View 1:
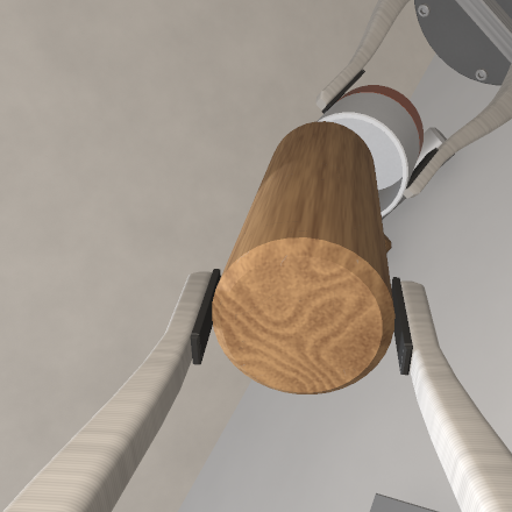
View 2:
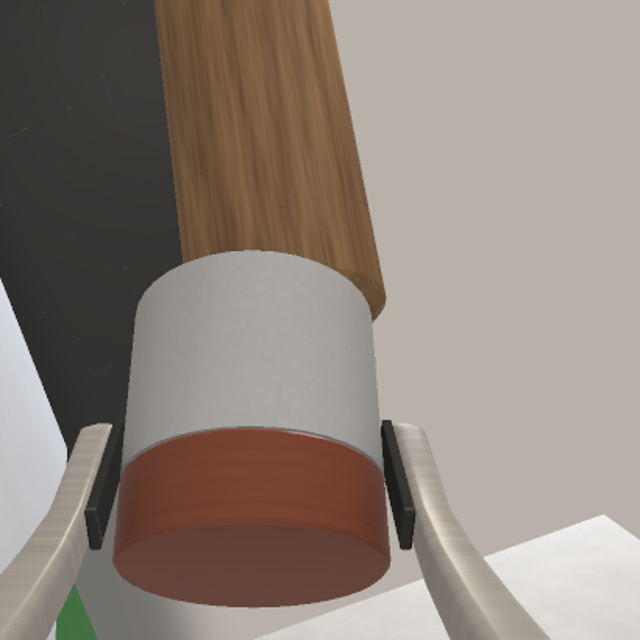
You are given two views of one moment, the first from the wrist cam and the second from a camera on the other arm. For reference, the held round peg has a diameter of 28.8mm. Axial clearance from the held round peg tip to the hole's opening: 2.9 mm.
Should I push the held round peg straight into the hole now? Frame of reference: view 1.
Not yet. Swing the held round peg's rear end 13° left and 3° down in the image, pivoting on its tip. Shift the held round peg 0.70 cm right. Then push it straight in.

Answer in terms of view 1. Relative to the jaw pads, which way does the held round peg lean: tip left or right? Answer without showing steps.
right
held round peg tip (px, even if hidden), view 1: (322,172)
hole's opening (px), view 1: (349,171)
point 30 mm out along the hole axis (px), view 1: (320,213)
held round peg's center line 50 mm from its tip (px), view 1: (312,246)
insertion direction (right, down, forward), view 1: [0.29, -0.49, 0.82]
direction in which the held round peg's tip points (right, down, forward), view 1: [0.07, -0.46, 0.89]
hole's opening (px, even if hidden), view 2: (253,326)
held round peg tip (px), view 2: (290,328)
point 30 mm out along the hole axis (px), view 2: (255,169)
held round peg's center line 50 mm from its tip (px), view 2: (248,51)
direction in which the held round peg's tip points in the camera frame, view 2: [0.13, 0.95, -0.30]
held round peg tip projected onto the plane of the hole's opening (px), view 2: (290,345)
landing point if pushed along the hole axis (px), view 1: (325,168)

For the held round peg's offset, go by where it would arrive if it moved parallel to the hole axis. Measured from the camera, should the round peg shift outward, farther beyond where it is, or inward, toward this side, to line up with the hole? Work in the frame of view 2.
Inward

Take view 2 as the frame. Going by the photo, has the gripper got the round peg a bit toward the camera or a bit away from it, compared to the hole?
A bit away from the camera, 4.7 mm.

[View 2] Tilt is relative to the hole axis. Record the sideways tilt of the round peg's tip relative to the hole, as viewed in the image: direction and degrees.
Right, 7°

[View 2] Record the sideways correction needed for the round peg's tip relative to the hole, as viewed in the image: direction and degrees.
Left, 7°
